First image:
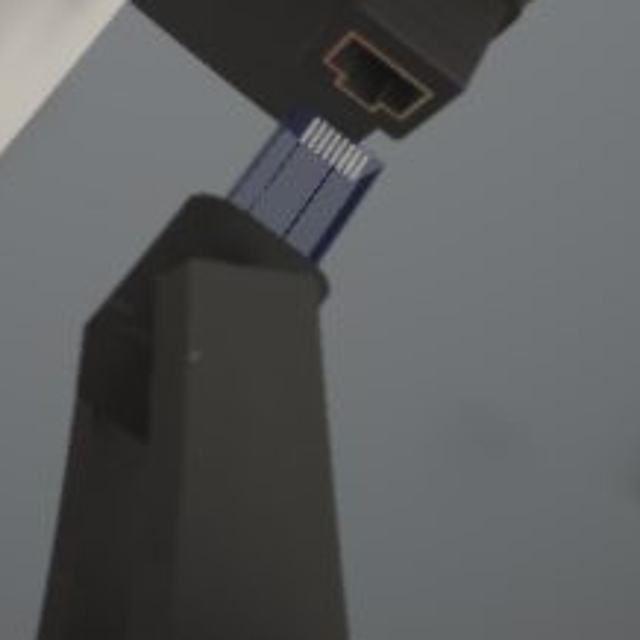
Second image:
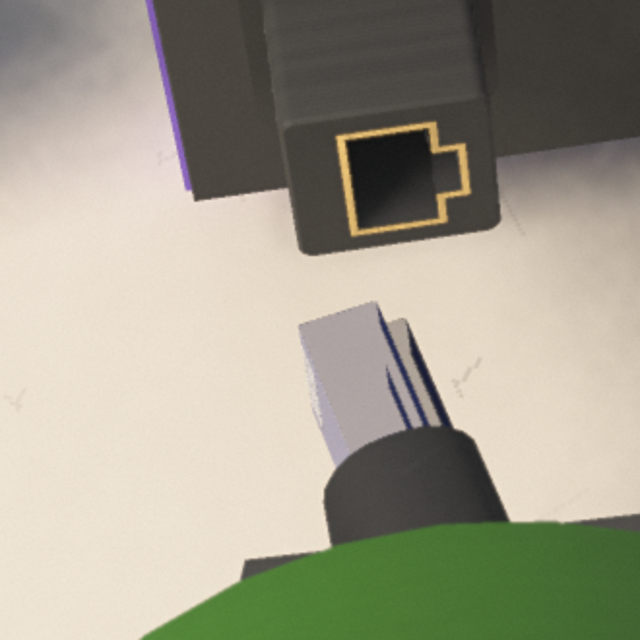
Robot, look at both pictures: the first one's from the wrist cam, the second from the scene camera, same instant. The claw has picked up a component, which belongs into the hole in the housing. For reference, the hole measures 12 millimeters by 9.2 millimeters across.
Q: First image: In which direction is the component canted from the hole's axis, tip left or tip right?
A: right
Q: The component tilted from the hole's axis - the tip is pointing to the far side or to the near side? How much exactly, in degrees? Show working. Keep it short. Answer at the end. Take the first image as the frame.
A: If it were straight, the component would be seen about 55° from end-on
It's seen about 67° from end-on
Its tail end leans 67 - 55 = 12° to the far side, so its tip points to the near side
So: 12 degrees to the near side
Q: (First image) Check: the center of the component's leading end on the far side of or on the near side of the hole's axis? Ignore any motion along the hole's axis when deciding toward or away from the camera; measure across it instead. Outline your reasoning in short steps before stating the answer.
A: The first image: tip at (334, 140), hole at (376, 77)
The second image: tip at (343, 354), hole at (392, 179)
Let g be the gap along the axis, d the offset away from the first image's camera, and s the offset to the right in the first image
s ≈ -0.2 mm
In the first image it looks 8.6 mm out along the axis: 0.78 g + 0.63 d = 8.6
In the second image it looks -6.2 mm across the axis (right is positive): 0.98 d - 0.18 s = -6.2
Solving: g = 16.2 mm, d = -6.4 mm
So: near side
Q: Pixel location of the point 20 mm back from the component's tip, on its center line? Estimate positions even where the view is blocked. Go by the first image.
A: (234, 278)
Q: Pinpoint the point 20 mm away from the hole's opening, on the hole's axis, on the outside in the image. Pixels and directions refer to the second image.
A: (422, 370)
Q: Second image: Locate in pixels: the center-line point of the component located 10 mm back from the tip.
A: (382, 448)
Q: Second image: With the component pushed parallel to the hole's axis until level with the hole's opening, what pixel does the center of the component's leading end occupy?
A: (321, 200)
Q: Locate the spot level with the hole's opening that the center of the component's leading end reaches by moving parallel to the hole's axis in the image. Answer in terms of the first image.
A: (392, 48)
